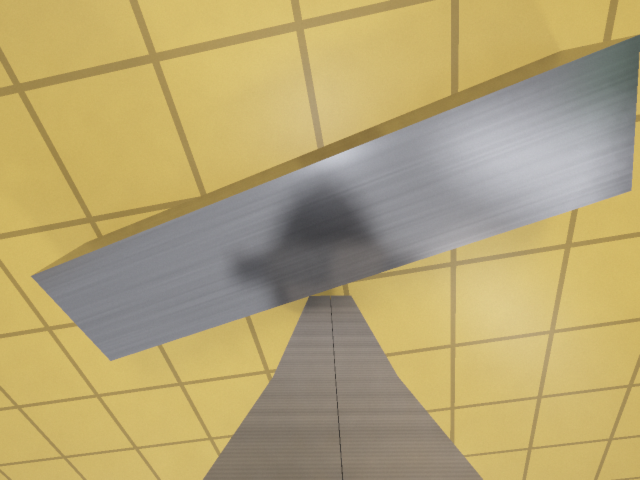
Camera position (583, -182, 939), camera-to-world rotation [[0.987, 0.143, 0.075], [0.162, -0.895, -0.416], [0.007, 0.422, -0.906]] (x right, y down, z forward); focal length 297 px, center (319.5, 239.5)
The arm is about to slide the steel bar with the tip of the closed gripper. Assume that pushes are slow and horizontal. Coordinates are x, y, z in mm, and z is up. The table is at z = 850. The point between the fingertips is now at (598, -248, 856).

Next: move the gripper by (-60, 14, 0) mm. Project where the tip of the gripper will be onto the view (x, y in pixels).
(150, 256)

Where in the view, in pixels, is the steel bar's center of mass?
(314, 220)

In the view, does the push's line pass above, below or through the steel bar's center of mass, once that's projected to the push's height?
Below it

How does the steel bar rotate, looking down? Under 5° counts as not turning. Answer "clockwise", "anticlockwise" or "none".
clockwise

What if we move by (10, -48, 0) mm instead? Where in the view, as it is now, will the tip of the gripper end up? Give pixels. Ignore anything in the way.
(333, 407)
